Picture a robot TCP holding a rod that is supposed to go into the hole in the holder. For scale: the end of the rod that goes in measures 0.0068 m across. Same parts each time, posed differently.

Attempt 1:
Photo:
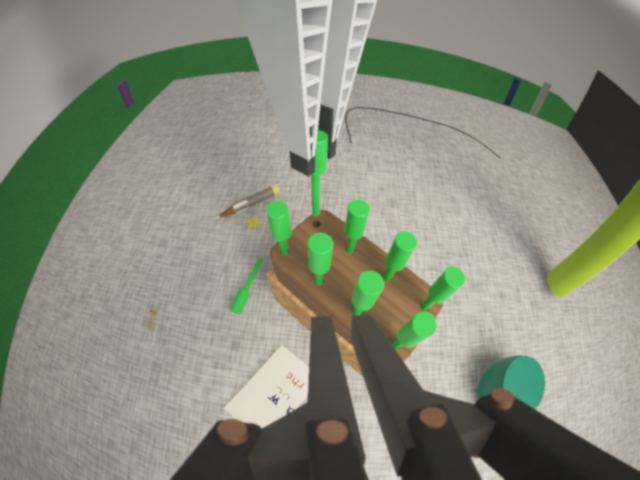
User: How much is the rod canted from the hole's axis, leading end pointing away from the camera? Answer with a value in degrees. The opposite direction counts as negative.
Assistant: -0.5

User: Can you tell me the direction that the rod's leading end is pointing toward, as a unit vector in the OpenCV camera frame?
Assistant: [-0.01, 0.55, 0.83]

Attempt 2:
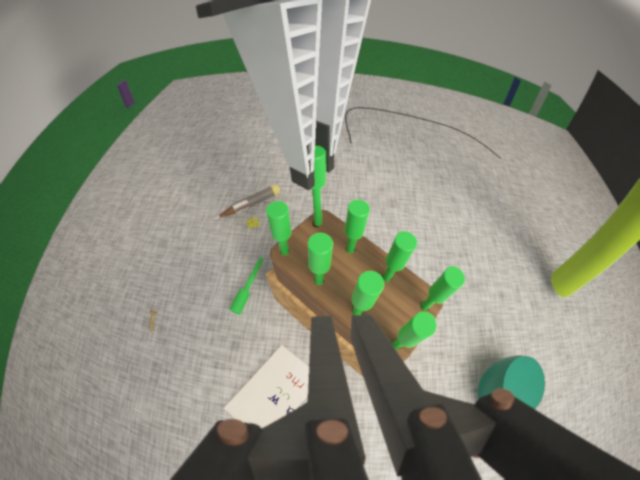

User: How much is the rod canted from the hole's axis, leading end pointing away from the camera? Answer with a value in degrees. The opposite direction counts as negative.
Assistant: -1.1

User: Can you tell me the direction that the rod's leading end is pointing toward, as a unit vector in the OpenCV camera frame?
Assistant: [0.03, 0.56, 0.83]
